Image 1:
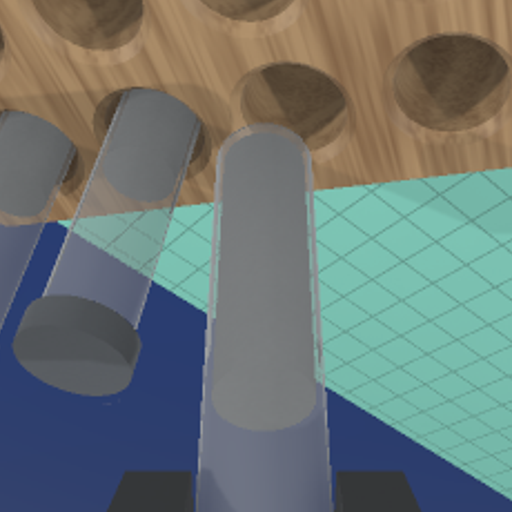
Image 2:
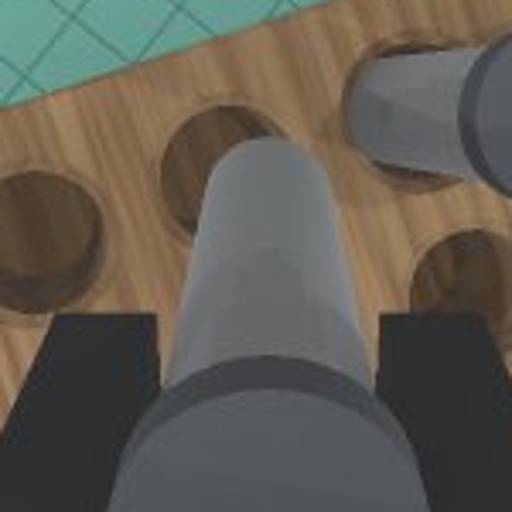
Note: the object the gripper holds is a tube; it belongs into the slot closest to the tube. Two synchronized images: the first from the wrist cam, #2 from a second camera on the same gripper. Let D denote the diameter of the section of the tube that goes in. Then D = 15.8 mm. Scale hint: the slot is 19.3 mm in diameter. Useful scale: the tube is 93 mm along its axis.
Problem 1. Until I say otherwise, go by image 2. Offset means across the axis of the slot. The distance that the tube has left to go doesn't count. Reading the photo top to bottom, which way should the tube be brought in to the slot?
Toward the top

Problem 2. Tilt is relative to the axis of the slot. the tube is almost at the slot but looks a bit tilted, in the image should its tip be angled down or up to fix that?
its tip should be angled down.

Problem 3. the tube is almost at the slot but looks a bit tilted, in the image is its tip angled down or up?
its tip is angled up.

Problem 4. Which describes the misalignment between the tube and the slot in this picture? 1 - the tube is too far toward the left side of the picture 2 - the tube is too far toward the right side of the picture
2

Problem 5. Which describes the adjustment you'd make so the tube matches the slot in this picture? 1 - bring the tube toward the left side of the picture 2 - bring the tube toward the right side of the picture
1

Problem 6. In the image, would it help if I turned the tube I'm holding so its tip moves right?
No

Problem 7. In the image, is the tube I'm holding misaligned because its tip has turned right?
Yes
